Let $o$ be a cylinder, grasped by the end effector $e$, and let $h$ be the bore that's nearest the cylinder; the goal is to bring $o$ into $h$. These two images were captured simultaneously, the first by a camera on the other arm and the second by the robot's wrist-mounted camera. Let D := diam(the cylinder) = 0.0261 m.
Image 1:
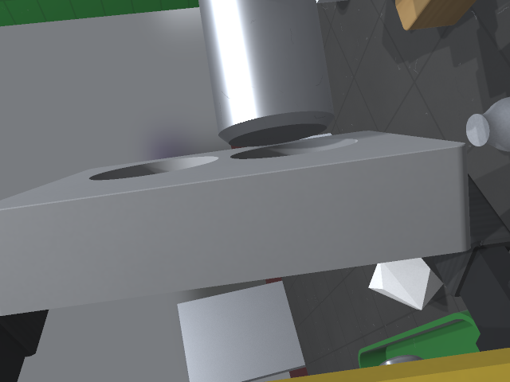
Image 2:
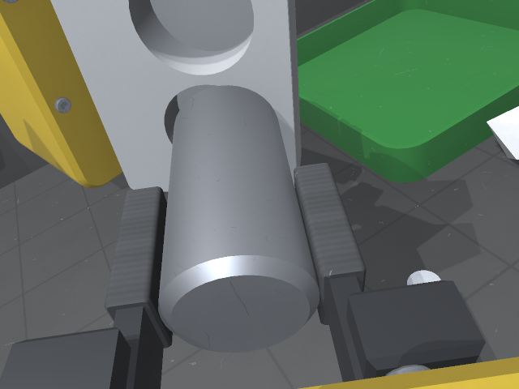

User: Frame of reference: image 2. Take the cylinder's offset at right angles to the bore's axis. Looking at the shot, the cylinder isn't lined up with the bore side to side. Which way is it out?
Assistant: Right
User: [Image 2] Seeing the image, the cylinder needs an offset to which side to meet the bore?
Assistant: The left
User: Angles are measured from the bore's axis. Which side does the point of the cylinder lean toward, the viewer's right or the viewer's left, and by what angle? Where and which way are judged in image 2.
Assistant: The viewer's left, 11.9°
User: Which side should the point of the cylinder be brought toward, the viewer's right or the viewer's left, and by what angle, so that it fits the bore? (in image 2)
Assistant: The viewer's right, 11.9°
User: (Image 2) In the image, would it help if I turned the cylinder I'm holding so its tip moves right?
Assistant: Yes
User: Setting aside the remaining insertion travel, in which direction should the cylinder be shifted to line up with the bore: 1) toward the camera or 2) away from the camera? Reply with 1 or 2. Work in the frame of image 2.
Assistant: 2
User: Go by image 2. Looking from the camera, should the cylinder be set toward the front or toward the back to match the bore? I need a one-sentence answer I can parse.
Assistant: It should be set toward the back.
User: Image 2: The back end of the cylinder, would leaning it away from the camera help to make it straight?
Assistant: Yes
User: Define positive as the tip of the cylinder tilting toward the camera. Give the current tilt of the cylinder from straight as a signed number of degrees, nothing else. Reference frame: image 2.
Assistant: -6.2
